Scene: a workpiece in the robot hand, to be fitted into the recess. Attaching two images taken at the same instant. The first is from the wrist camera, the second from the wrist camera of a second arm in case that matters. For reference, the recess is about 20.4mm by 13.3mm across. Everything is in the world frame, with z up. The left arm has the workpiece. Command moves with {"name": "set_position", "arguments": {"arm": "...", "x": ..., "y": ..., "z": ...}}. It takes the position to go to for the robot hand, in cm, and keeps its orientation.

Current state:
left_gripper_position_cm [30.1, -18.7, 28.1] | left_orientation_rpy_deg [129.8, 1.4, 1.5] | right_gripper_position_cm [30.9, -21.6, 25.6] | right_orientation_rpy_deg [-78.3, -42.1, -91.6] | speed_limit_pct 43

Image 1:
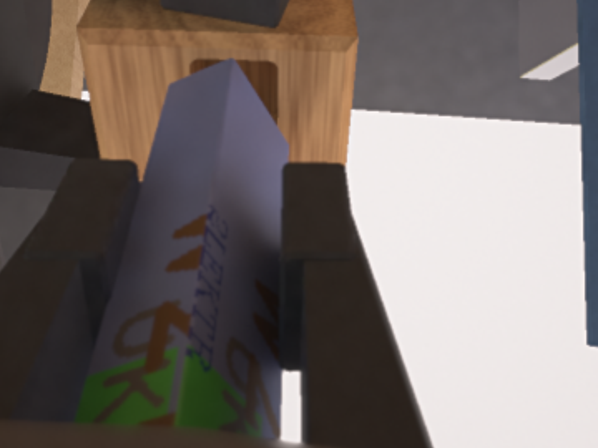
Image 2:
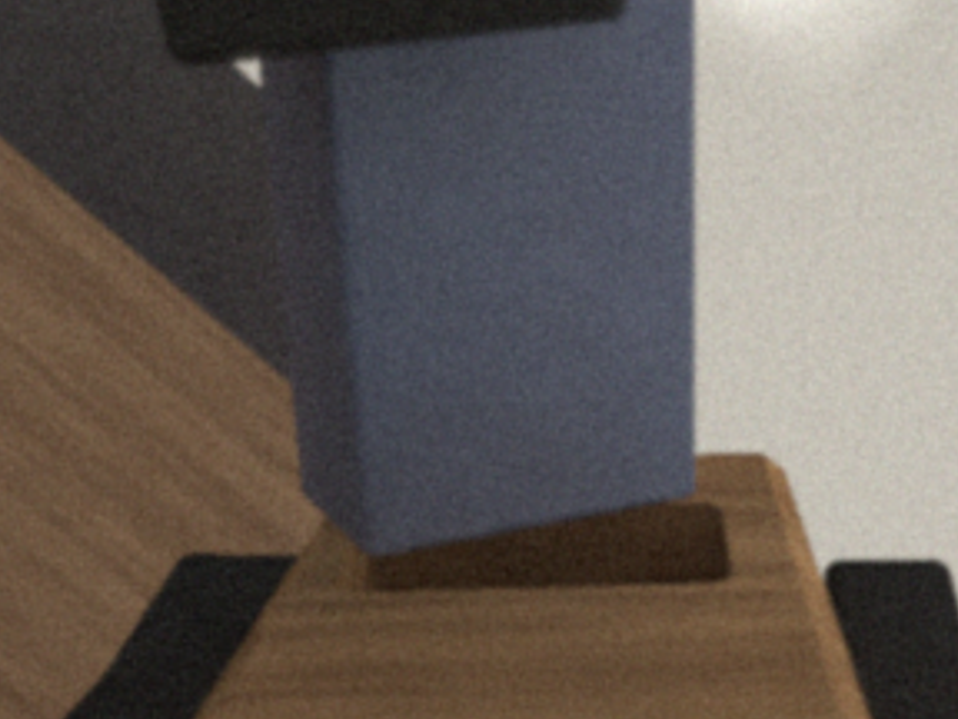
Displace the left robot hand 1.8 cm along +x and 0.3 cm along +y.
{"name": "set_position", "arguments": {"arm": "left", "x": 31.9, "y": -18.4, "z": 28.1}}
